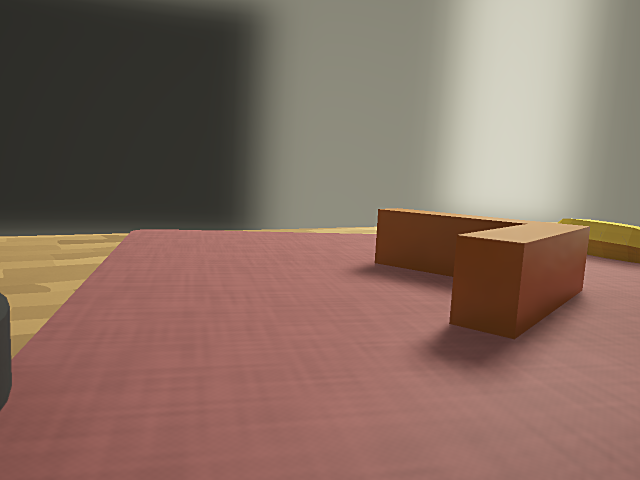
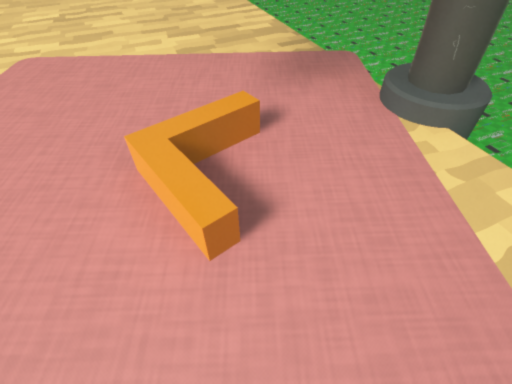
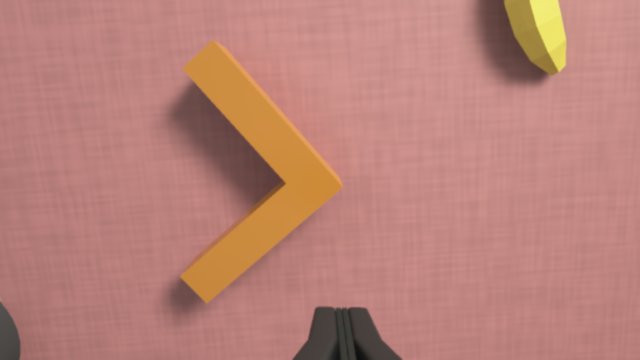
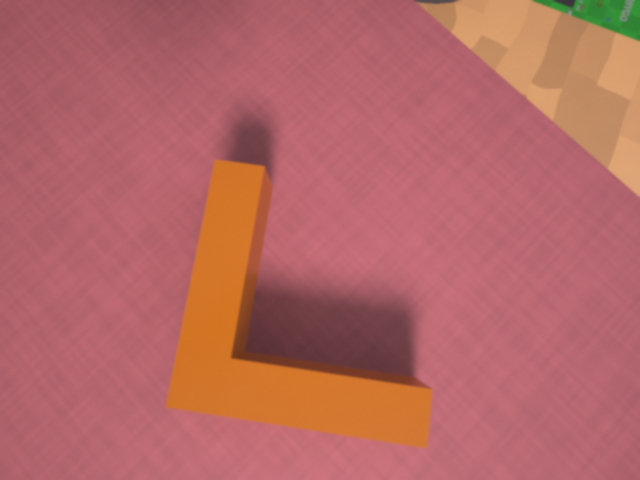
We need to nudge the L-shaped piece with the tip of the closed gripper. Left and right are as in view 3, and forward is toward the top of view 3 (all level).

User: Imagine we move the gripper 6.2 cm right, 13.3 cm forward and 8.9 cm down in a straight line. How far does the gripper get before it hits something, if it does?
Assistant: All the way
